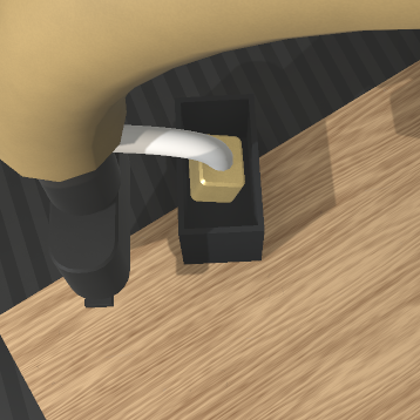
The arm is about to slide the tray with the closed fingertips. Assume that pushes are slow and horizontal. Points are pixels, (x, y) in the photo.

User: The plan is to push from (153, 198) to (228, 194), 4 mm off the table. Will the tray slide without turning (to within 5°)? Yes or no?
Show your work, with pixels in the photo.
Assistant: In the photo, it goes mostly right.
The center of mass is at (218, 182). Projected to the push's height, it's at (219, 195).
The push's line passes through the center of mass.
Pushing right, through the center of mass, slides it with almost no turn.
Answer: Yes
